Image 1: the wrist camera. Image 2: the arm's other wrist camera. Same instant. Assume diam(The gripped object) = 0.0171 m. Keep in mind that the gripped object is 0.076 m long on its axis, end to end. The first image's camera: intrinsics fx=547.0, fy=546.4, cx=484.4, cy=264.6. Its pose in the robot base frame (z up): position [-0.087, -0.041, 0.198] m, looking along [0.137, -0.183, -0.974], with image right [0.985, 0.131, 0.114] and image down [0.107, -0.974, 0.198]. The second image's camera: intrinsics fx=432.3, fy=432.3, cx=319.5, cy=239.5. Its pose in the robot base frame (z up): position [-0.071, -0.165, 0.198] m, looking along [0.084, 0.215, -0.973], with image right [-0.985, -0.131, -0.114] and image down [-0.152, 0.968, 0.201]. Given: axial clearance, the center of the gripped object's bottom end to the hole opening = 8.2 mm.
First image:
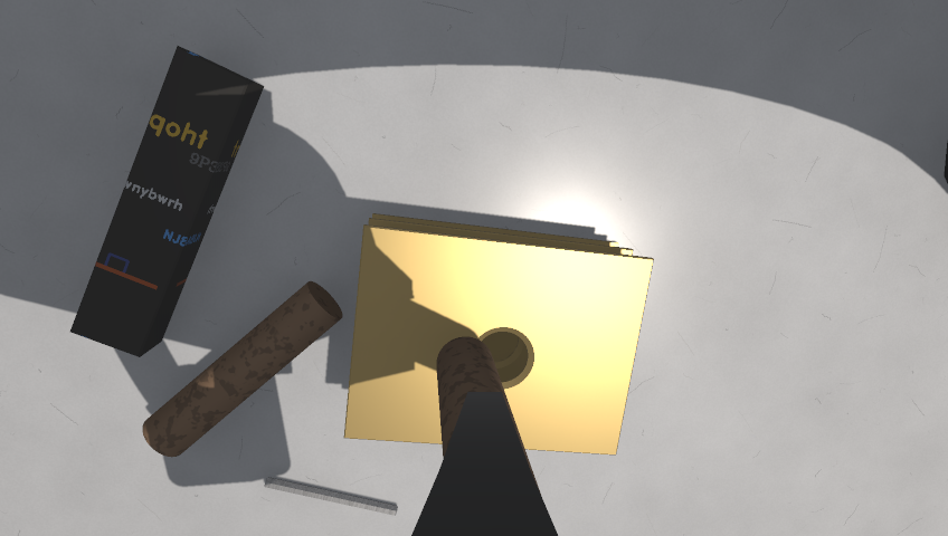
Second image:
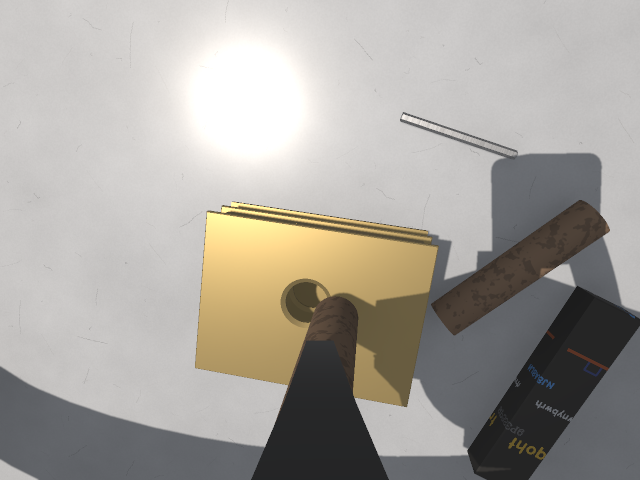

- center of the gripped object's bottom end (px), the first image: [464, 363]
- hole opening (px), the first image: [502, 358]
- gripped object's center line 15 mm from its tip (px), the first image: [469, 383]
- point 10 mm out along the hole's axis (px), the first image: [506, 370]
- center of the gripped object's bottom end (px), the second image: [335, 317]
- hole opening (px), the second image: [306, 303]
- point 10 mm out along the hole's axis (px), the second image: [302, 312]
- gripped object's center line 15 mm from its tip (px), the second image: [332, 333]
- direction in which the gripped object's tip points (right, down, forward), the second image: [0.11, -0.20, 0.97]
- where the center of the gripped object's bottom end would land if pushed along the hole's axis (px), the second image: [337, 309]
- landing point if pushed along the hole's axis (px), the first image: [462, 353]
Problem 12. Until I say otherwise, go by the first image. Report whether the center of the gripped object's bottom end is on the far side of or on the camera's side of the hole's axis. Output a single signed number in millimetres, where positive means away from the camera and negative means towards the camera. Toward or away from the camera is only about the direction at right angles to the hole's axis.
-5.5
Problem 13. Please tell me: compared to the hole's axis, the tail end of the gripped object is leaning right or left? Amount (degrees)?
0.0°
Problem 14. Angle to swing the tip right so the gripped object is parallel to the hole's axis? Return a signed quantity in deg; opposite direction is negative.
0.0
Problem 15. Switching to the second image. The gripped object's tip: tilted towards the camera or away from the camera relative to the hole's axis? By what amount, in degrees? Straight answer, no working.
0.0°
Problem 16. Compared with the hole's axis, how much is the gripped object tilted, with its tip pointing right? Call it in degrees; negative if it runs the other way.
0.0
